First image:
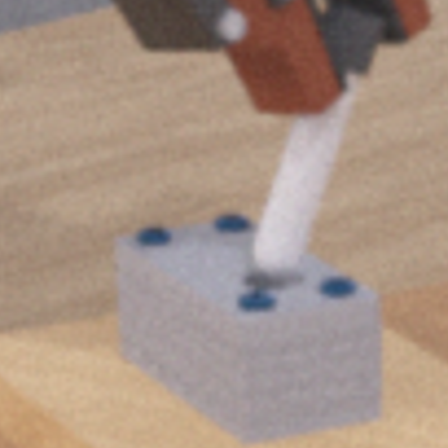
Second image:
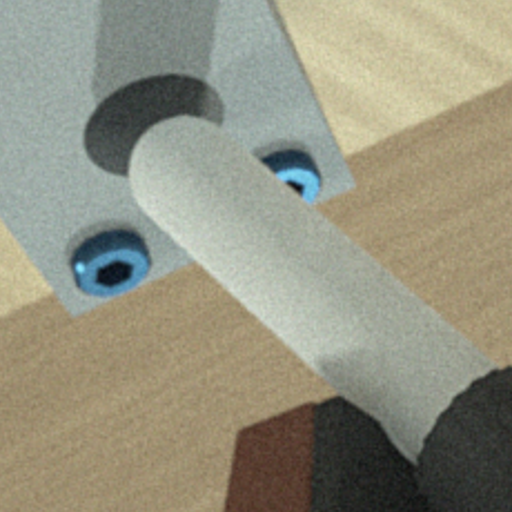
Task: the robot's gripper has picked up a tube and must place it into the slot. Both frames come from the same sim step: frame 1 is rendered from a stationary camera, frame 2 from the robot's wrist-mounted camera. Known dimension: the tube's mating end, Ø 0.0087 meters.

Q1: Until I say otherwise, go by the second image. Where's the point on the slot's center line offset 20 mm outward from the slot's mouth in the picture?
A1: (221, 318)
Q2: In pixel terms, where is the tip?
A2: (154, 144)
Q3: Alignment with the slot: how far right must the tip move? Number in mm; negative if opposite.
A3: 0.5
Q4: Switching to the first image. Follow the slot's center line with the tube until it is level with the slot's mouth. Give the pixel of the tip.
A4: (271, 280)
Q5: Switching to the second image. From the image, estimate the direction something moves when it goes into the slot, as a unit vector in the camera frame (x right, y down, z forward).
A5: [-0.35, -0.65, 0.68]
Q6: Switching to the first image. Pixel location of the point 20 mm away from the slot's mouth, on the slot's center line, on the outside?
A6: (269, 171)
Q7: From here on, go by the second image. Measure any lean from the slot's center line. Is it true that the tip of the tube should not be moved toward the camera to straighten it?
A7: No
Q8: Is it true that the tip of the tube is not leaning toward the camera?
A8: Yes
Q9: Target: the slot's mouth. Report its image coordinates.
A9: (154, 126)
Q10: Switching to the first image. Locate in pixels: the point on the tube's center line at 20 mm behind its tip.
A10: (306, 166)
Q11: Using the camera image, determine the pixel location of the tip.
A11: (270, 273)
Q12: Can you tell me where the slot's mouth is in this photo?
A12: (272, 279)
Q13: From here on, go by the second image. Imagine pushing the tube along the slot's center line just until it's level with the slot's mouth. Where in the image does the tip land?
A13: (150, 131)
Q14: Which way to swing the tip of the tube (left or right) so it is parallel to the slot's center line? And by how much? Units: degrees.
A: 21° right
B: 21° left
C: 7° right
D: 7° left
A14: A
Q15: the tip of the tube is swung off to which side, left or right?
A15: left
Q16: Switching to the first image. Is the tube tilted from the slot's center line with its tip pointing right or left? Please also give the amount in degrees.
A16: 20° left
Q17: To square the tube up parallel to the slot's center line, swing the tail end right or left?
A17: Left
